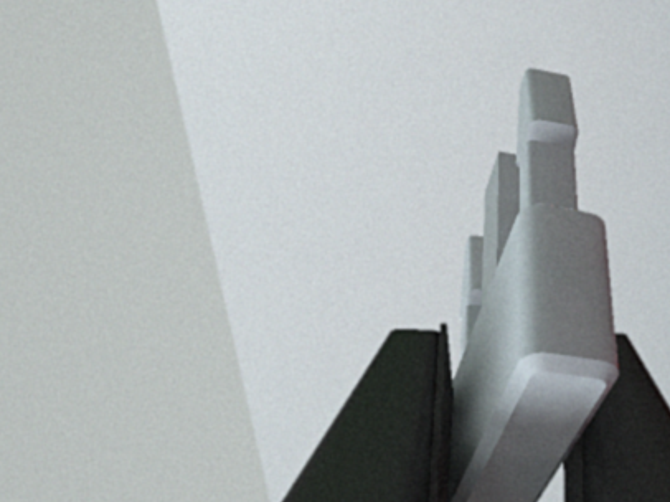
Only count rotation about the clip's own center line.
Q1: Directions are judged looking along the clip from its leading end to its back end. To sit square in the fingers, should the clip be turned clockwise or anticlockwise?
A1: Clockwise
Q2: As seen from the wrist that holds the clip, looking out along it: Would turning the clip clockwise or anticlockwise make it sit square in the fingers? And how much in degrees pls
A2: Anticlockwise, 14°
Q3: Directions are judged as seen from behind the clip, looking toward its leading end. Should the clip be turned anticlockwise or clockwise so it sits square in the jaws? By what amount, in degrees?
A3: Anticlockwise, 14°
